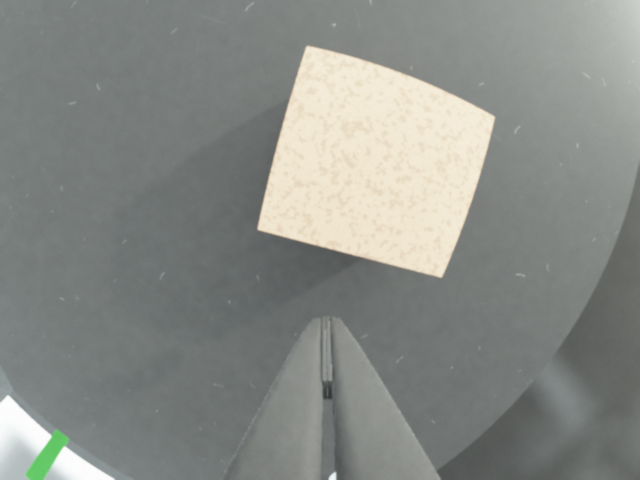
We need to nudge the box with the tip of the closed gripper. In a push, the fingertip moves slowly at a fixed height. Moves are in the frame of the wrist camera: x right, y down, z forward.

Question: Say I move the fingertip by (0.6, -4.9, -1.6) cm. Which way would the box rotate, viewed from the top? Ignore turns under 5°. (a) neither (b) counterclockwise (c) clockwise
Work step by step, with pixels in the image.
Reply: The push goes from (325, 325) to (345, 185).
In the image, it goes mostly up.
The center of mass is at (369, 163). Projected to the push's height, it's at (379, 164).
The push's line passes left of the center of mass.
Pushing up, left of the center of mass, turns it clockwise.
Answer: c

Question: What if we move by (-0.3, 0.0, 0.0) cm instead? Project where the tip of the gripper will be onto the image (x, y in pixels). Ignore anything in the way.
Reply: (317, 325)
